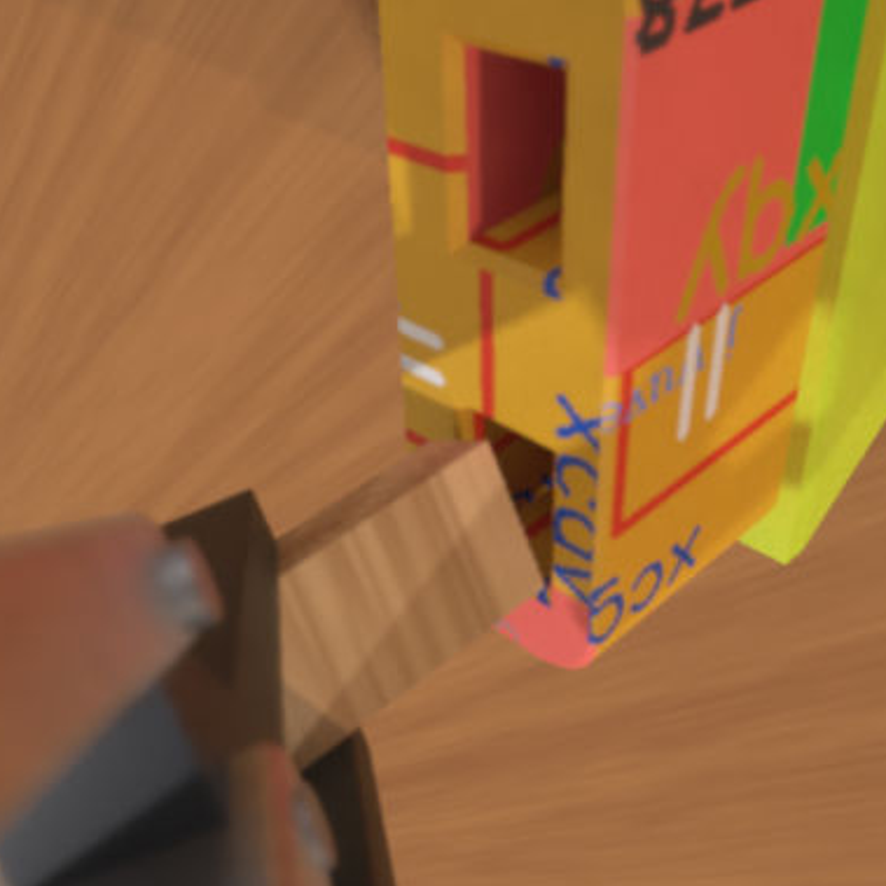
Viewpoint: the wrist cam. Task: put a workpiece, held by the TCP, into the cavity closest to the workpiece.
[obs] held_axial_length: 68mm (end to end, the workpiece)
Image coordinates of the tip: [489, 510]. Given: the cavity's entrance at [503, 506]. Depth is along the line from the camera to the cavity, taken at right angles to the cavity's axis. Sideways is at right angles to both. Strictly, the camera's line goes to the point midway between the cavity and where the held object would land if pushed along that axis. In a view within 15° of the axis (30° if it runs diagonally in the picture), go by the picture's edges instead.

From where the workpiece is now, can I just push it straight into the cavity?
Not yet. Turn the workpiece 27° clockwise, as seen from its back end. Then guide it straight in.
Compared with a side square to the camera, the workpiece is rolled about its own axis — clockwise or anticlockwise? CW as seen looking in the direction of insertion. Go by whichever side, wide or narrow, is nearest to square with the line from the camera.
clockwise
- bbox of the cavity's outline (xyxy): [463, 413, 546, 595]
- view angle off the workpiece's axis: 57°
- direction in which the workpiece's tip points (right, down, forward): [0.78, -0.46, 0.43]
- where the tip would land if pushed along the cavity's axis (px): [499, 503]
